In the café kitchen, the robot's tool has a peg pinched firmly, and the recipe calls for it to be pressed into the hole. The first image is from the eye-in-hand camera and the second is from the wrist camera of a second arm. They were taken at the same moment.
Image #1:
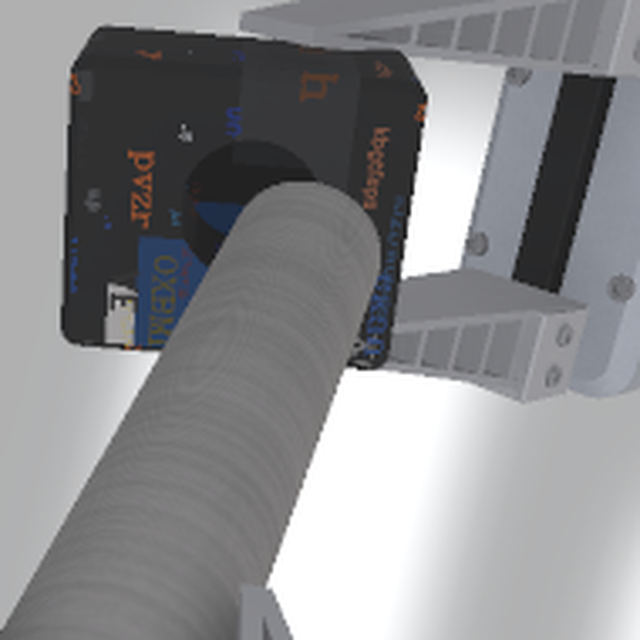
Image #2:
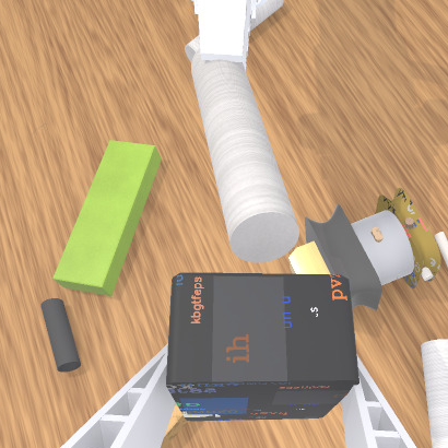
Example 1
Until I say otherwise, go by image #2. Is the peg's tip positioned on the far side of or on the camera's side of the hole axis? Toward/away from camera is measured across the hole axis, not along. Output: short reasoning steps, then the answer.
Image #2: tip at (265, 239), hole at (264, 308)
Image #1: tip at (305, 253), hole at (250, 212)
Let g be the gap along the axis, d the offset away from image #2's camera, and s the offset to the right in image #2
s ≈ 0.7 mm
In image #2 it looks 18.3 mm out along the axis: 0.92 g - 0.39 d = 18.3
In image #1 it looks 6.7 mm across the axis (right is positive): -0.99 d + 0.17 s = 6.7
Solving: g = 17.1 mm, d = -6.6 mm
=> Camera's side
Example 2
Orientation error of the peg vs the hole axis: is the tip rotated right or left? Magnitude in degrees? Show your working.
Tip at (265, 239)
50 mm back along its center line: (233, 125)
If it were straight, that would be at (261, 95)
The difference has a component of 29.6 px left
At about 3.23 px/mm, that's 29.6 / 3.23 = 9.2 mm
Its tail end leans asin(9.2 / 50) = 11° that way, so its tip points right
=> 11° right
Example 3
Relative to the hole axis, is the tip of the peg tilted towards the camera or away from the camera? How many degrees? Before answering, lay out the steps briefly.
Tip at (265, 239)
50 mm back along its center line: (233, 125)
If it were straight, that would be at (261, 95)
The difference has a component of 25.8 px away from the camera
At about 2.57 px/mm, that's 25.8 / 2.57 = 10.0 mm
Its tail end leans asin(10.0 / 50) = 12° that way, so its tip points towards the camera
=> 12° towards
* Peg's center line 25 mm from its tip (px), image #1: (259, 352)
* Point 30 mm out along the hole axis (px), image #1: (250, 284)
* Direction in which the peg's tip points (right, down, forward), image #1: [0.27, -0.57, 0.77]
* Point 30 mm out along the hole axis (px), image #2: (261, 212)
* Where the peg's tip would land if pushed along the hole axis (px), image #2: (266, 298)
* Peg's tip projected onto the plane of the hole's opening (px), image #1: (301, 214)
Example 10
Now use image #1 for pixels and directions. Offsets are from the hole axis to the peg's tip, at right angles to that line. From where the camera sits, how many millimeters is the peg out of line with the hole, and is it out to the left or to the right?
6.6 mm, to the right
